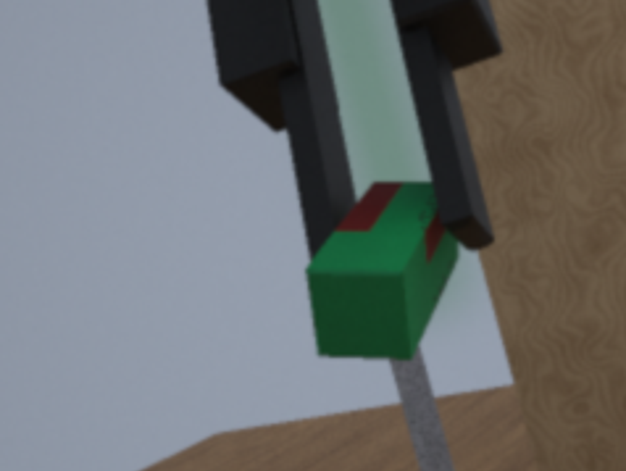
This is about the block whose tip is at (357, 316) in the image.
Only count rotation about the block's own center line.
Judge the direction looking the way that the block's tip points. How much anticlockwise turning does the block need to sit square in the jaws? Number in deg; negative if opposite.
-16
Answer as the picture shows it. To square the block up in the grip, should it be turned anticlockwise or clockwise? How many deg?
16° anticlockwise
